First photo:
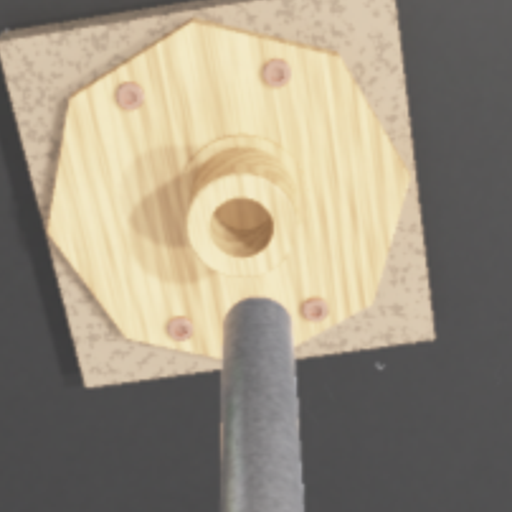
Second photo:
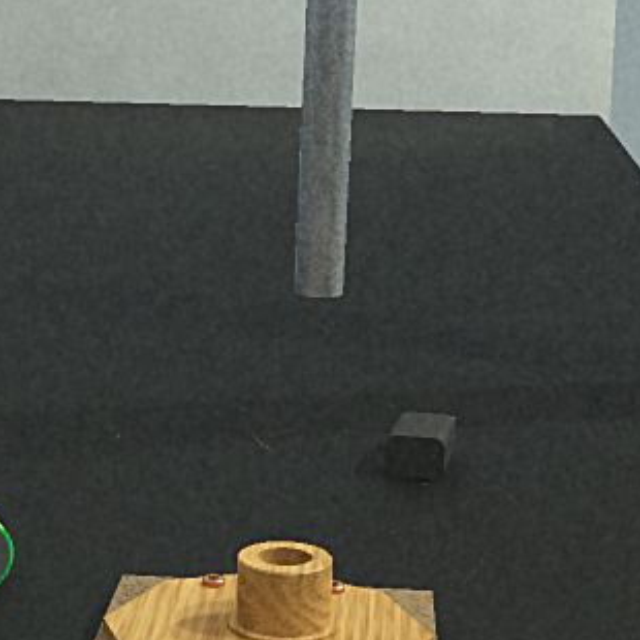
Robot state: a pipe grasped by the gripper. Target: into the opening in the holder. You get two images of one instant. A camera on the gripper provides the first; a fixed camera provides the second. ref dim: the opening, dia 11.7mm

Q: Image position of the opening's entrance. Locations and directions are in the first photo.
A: (241, 227)
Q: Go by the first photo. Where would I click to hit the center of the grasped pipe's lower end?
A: (257, 327)
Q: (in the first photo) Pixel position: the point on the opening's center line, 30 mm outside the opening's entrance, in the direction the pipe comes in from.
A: (236, 301)
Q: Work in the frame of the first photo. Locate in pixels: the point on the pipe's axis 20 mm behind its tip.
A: (259, 401)
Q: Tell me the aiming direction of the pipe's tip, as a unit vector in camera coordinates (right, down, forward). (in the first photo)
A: [-0.02, -0.57, 0.82]
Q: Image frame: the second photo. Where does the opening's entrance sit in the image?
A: (284, 556)
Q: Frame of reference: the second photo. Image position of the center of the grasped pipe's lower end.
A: (318, 291)
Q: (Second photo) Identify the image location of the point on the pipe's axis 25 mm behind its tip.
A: (323, 173)
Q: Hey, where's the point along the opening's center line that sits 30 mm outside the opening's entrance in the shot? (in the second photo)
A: (288, 417)
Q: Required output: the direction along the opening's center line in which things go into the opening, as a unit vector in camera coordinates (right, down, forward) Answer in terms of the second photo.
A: [-0.01, 0.99, 0.16]
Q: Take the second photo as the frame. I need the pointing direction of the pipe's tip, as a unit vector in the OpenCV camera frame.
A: [-0.03, 0.98, 0.22]
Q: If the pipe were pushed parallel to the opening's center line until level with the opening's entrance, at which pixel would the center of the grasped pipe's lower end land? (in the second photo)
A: (311, 546)
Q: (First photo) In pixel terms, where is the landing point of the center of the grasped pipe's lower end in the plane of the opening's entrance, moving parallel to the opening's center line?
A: (263, 183)
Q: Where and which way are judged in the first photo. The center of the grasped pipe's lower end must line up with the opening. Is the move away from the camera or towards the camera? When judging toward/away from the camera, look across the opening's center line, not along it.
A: Away
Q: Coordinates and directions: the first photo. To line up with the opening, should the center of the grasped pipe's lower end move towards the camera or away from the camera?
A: Away
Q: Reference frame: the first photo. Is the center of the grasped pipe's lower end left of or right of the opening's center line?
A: Right
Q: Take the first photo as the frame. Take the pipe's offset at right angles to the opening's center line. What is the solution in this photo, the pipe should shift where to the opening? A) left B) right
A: A
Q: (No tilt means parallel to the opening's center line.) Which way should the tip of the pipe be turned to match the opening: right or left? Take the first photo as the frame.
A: Right
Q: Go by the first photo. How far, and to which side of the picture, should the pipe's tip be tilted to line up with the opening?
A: 1.9° to the right
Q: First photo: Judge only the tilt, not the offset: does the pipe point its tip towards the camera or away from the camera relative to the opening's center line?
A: Towards
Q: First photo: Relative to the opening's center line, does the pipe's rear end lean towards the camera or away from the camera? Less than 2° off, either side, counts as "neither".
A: Away
